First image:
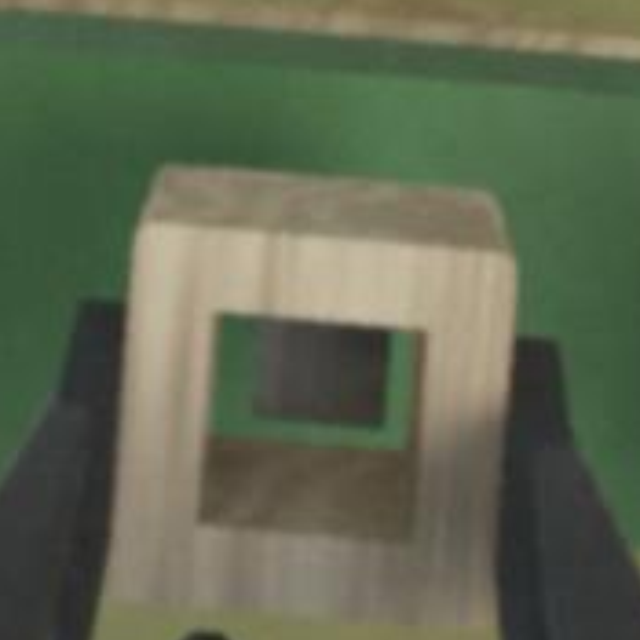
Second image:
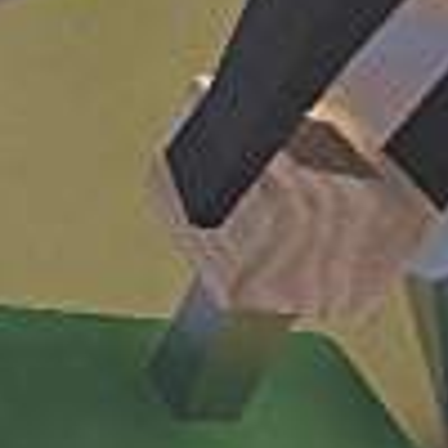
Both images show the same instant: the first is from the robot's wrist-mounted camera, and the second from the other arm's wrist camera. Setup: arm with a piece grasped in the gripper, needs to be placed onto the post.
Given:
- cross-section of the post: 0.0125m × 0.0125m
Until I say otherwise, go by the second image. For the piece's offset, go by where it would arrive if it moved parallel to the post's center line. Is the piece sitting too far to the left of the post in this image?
Yes
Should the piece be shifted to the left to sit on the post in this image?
No
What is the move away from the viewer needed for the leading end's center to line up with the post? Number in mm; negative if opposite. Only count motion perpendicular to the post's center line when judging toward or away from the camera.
-0.4
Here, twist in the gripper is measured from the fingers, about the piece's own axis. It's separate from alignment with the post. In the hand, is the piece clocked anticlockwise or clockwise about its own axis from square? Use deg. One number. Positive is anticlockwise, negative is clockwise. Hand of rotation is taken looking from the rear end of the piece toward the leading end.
0
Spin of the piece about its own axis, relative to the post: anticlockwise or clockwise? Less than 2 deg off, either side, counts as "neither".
neither
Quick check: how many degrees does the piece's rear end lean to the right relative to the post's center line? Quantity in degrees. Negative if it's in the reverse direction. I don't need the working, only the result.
0
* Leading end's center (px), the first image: x=314, y=345
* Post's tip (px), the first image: x=323, y=358
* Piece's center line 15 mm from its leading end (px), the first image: x=312, y=401
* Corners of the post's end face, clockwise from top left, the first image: x=261, y=286, x=395, y=297, x=385, y=430, x=251, y=419
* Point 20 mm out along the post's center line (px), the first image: x=321, y=436
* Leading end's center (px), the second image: x=256, y=254
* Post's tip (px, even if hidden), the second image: x=263, y=263
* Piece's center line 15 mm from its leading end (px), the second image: x=298, y=177
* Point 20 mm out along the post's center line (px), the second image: x=319, y=160
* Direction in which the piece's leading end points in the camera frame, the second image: [-0.45, 0.78, 0.44]
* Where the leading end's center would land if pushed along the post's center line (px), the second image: x=254, y=257
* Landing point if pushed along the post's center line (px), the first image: x=314, y=342
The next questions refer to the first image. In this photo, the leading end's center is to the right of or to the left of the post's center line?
Left
